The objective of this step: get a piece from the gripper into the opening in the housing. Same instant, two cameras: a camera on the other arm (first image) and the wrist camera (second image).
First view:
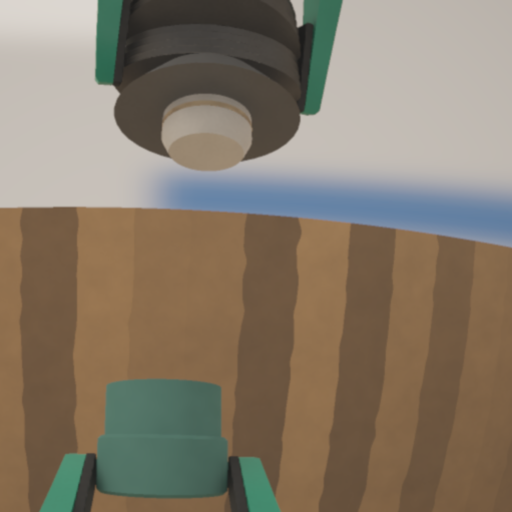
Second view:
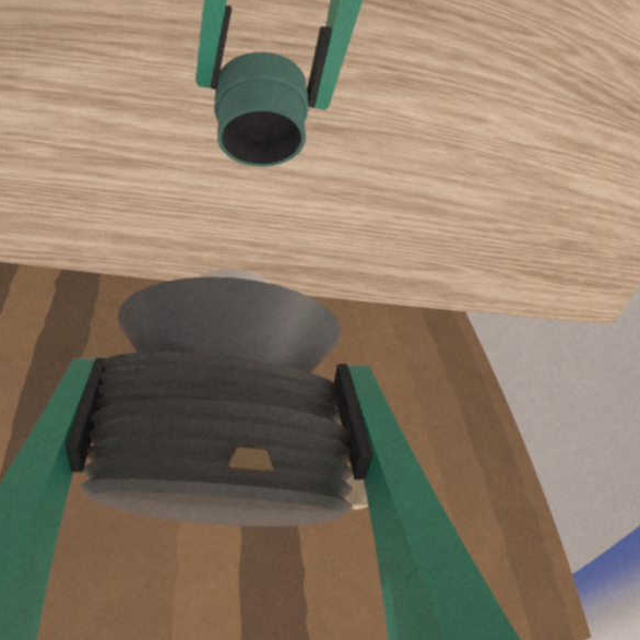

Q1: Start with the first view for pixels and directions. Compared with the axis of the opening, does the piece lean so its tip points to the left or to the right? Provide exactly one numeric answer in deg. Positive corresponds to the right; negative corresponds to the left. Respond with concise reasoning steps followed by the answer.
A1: Tip at (206, 153)
30 mm back along its center line: (208, 64)
If it were straight, that would be at (203, 68)
The difference has a component of 4.9 px to the right
At about 3.66 px/mm, that's 4.9 / 3.66 = 1.3 mm
Its rear end leans asin(1.3 / 30) = 2° that way, so its tip points to the left
Answer: -2
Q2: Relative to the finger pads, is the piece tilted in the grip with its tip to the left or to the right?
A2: Left
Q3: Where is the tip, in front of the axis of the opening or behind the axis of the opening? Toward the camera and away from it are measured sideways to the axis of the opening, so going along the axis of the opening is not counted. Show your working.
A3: The first view: tip at (206, 153), opening at (163, 387)
The second view: tip at (231, 291), opening at (261, 139)
Let g be the gap along the axis, d the offset away from the first view's camera, and s the offset to the right in the first view
s ≈ 9.9 mm
In the first view it looks 57.1 mm out along the axis: 0.99 g - 0.14 d + 0.01 s = 57.1
In the second view it looks 33.1 mm out along the axis: 0.74 g + 0.64 d - 0.2 s = 33.1
Solving: g = 56.1 mm, d = -10.1 mm
Answer: In front
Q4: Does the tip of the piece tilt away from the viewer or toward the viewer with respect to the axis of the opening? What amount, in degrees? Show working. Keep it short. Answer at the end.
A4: Tip at (206, 153)
30 mm back along its center line: (208, 64)
If it were straight, that would be at (203, 68)
The difference has a component of 4.6 px toward the viewer
At about 2.45 px/mm, that's 4.6 / 2.45 = 1.9 mm
Its rear end leans asin(1.9 / 30) = 4° that way, so its tip points away from the viewer
Answer: 4 degrees away
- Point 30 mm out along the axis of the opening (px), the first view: (166, 265)
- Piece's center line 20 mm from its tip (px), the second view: (225, 376)
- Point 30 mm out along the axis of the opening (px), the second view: (261, 223)
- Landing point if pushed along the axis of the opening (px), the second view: (238, 108)
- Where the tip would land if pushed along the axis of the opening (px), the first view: (209, 381)
